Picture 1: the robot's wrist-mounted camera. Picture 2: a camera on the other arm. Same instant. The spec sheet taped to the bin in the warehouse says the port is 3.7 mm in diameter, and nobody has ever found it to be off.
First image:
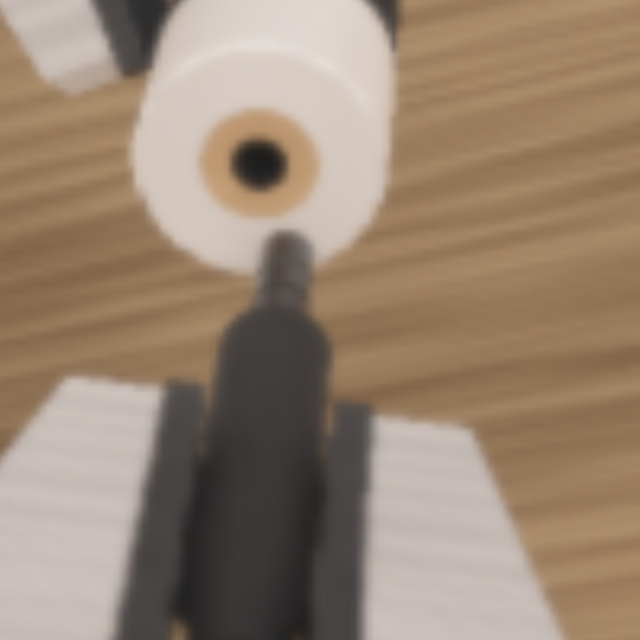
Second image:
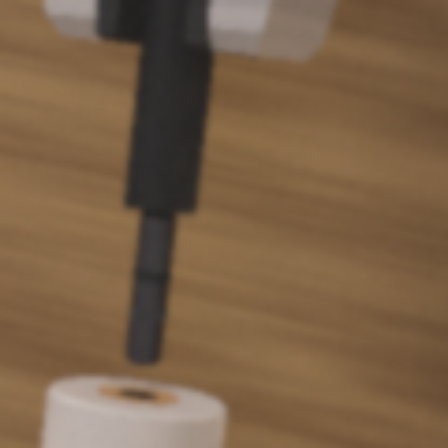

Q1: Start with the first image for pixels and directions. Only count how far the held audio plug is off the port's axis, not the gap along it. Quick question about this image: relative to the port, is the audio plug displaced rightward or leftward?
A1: It's displaced rightward.
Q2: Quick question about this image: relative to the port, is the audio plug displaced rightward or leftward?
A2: It's displaced rightward.
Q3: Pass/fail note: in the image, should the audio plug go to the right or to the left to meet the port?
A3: To the left
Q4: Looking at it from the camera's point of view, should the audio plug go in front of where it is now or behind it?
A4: front
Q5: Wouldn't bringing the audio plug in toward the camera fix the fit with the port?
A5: Yes
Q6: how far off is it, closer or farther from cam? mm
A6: farther, 4.7 mm
